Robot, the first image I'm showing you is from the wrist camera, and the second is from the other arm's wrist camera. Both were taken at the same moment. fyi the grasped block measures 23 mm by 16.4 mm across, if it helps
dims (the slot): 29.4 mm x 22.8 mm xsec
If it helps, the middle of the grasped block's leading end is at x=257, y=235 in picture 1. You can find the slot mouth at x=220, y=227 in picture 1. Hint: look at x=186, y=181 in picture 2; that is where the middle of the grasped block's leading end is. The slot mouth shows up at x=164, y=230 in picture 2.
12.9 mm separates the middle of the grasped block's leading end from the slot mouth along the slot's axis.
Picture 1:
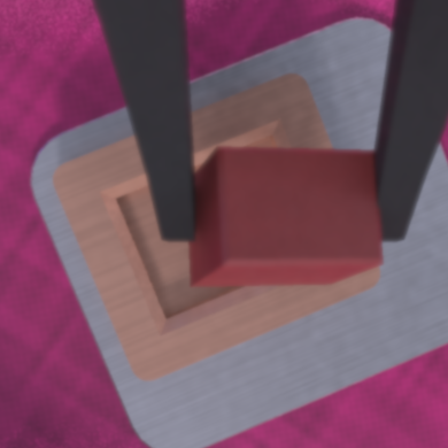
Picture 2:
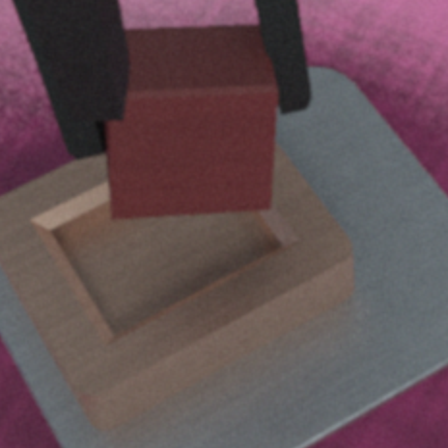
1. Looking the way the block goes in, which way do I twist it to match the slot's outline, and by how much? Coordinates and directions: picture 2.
Counterclockwise, 21.7°
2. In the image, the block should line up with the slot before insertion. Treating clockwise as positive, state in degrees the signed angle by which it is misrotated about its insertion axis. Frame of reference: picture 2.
+21.7°
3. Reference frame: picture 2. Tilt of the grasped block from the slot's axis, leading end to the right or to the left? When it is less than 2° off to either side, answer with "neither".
left
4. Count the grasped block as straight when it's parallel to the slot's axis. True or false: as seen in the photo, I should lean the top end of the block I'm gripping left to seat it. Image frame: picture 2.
True
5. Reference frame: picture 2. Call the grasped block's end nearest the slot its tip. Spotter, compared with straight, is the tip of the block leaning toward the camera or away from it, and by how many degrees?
Toward the camera, 12.5°
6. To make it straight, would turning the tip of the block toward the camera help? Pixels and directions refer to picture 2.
No
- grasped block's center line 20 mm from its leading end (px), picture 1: x=296, y=209
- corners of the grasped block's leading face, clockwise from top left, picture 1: x=190, y=189, x=318, y=190, x=324, y=280, x=193, y=282
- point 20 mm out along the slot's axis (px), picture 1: x=230, y=233
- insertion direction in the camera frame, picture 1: [-0.10, -0.07, 0.99]
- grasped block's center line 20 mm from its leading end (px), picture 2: x=188, y=73
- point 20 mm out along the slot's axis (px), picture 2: x=145, y=155
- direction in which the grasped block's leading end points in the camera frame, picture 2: [-0.08, 0.78, 0.62]
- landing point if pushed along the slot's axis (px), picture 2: x=196, y=229
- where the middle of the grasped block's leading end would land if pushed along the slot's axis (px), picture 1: x=249, y=231
